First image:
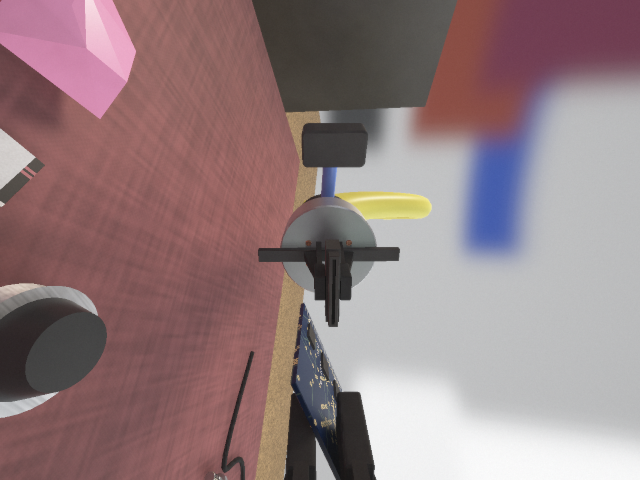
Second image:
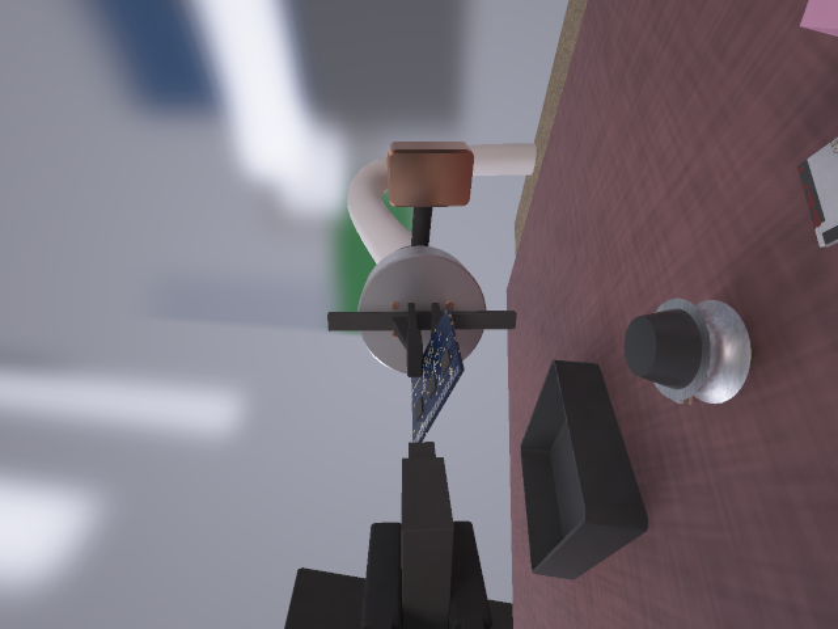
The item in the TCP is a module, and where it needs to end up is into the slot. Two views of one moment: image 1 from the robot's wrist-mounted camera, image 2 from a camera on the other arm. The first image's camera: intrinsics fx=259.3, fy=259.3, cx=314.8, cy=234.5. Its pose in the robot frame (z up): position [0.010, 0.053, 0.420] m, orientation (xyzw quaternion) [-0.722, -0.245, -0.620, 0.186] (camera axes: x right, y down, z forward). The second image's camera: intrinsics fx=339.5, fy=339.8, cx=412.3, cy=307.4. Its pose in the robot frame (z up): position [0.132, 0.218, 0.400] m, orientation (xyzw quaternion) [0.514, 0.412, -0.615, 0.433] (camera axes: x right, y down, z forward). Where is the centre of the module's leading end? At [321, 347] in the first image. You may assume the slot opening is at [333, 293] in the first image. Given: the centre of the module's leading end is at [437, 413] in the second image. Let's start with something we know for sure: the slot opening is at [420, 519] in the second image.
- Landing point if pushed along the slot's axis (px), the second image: [452, 517]
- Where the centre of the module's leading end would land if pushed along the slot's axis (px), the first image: [319, 293]
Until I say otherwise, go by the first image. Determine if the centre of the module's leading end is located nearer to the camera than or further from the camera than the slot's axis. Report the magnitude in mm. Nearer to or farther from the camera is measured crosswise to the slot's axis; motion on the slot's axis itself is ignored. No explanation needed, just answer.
Nearer, 1.1 mm
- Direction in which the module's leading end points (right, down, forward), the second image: [0.02, 0.47, -0.88]
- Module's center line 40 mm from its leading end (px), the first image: [324, 426]
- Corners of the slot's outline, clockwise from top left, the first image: [332, 259], [336, 259], [334, 324], [331, 324]
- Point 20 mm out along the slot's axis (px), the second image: [417, 462]
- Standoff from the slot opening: 44.9 mm
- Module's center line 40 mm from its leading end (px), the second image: [430, 353]
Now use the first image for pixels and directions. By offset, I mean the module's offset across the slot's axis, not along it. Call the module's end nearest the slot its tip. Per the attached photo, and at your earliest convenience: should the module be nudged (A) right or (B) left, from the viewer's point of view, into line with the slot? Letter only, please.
A
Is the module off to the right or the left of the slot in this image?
The left
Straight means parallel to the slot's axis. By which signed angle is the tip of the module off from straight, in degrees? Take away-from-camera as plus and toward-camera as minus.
+9.4°
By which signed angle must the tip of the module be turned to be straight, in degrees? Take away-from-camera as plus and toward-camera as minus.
-9.4°
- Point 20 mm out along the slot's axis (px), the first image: [336, 313]
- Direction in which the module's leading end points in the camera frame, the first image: [0.00, -0.18, 0.98]
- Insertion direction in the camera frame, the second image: [0.02, 0.32, -0.95]
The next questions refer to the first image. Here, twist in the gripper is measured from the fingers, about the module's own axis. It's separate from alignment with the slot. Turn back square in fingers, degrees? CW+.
+21.4°
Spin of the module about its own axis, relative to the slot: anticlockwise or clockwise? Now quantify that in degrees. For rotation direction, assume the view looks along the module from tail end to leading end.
Anticlockwise, 21.5 deg
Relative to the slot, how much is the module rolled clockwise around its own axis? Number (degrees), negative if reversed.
-21.5
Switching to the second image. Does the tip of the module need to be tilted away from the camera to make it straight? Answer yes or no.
no
